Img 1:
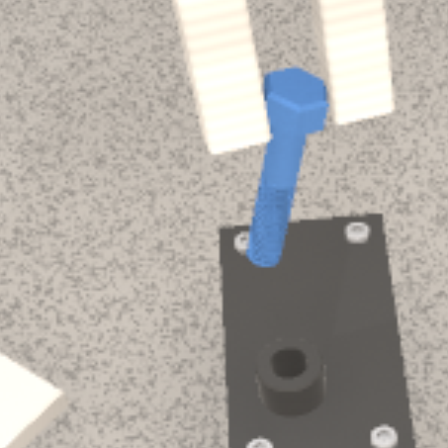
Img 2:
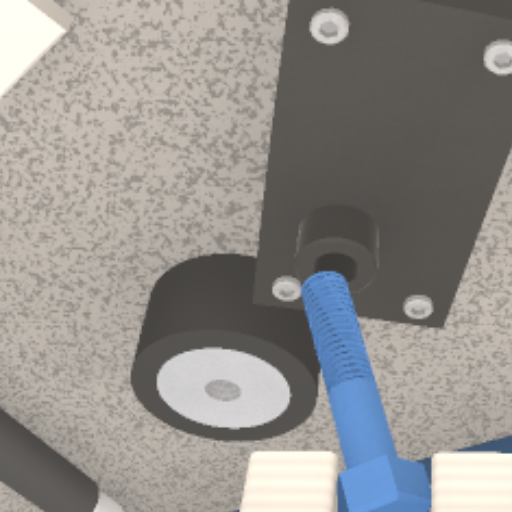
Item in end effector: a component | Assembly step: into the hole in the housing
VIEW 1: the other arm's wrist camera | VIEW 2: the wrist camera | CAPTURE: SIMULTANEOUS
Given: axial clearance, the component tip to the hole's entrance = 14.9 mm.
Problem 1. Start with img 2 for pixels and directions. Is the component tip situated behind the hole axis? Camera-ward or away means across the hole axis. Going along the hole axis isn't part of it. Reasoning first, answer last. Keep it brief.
Img 2: tip at (323, 286), hole at (335, 269)
Img 1: tip at (263, 255), hole at (289, 363)
Let g be the gap along the axis, d the offset away from img 2's camera, and s the offset to the right in img 2
s ≈ -1.4 mm
In img 2 it looks 2.3 mm out along the axis: 0.72 g + 0.7 d + 0.01 s = 2.3
In img 1 it looks 18.8 mm out along the axis: 0.63 g - 0.78 d + 0.01 s = 18.8
Solving: g = 14.9 mm, d = -12.1 mm
So: No

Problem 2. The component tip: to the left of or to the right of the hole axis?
Left

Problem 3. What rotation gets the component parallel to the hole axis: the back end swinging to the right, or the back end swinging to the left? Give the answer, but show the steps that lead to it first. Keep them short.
Tip at (323, 286)
30 mm back along its center line: (378, 485)
If it were straight, that would be at (304, 490)
The difference has a component of 73.5 px to the right
At about 9.25 px/mm, that's 73.5 / 9.25 = 7.9 mm
Its back end leans asin(7.9 / 30) = 15° that way, so its tip points to the left
So: Left
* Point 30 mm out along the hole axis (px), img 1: (270, 242)
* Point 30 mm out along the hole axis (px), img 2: (320, 436)
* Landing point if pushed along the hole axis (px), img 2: (332, 208)
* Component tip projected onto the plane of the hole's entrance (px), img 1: (272, 313)

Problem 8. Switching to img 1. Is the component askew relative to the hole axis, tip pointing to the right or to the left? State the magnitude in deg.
Left, 15 deg

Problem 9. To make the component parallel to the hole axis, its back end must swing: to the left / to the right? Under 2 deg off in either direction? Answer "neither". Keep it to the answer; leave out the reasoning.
Left
